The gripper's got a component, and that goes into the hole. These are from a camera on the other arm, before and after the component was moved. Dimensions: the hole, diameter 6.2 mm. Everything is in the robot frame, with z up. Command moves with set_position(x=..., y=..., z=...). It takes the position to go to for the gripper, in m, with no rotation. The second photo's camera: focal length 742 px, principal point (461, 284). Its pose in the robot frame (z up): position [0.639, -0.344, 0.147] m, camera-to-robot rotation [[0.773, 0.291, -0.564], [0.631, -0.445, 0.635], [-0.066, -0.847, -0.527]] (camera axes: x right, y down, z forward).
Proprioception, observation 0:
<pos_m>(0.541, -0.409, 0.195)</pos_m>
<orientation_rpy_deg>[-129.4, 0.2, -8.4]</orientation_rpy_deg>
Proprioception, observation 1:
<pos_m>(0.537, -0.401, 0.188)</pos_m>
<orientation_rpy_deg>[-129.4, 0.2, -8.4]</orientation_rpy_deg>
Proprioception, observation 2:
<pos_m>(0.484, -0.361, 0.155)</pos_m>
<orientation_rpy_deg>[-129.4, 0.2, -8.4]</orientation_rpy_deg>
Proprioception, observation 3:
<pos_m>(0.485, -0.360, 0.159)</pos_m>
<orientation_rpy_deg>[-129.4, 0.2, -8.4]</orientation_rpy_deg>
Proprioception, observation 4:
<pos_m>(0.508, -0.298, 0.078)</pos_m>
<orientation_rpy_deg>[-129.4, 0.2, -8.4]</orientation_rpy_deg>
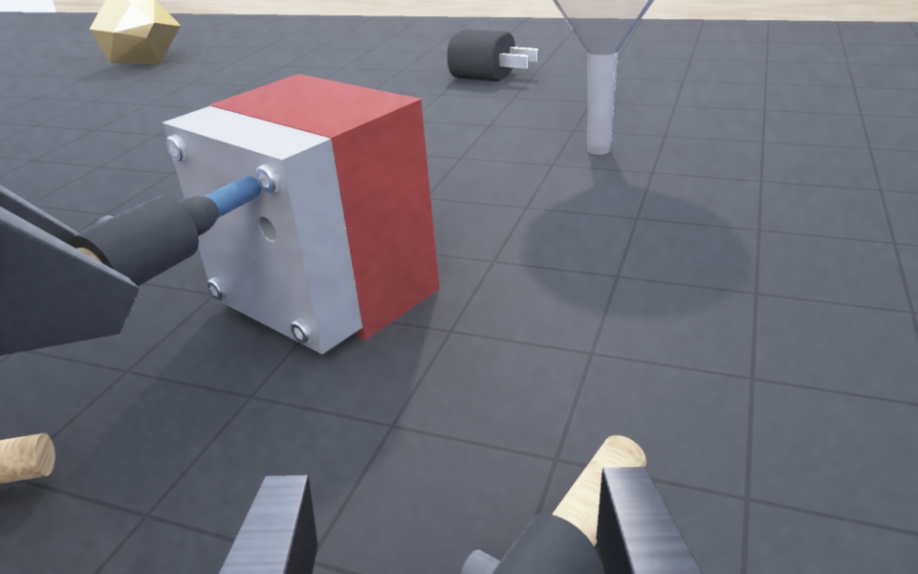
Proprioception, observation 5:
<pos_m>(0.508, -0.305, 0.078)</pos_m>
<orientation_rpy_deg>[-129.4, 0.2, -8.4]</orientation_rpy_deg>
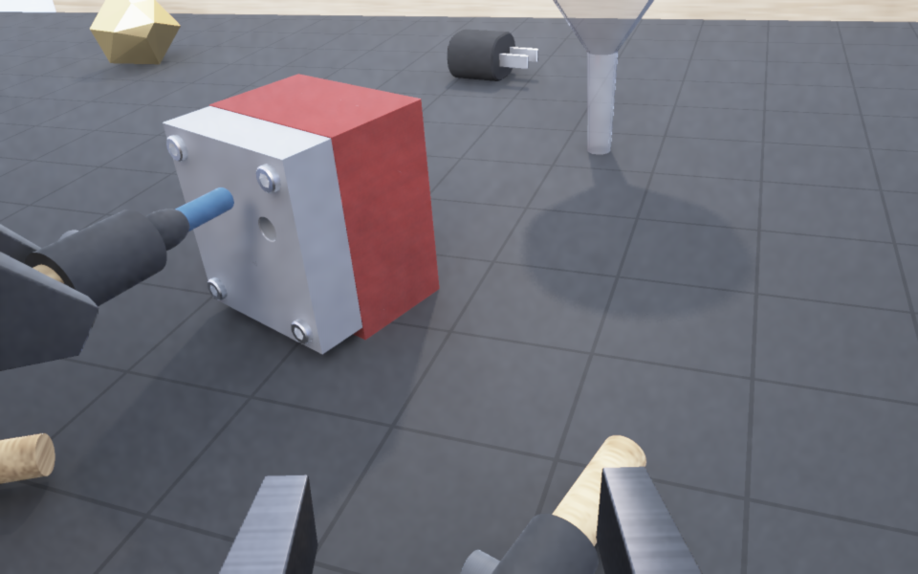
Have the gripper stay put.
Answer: set_position(x=0.508, y=-0.305, z=0.078)
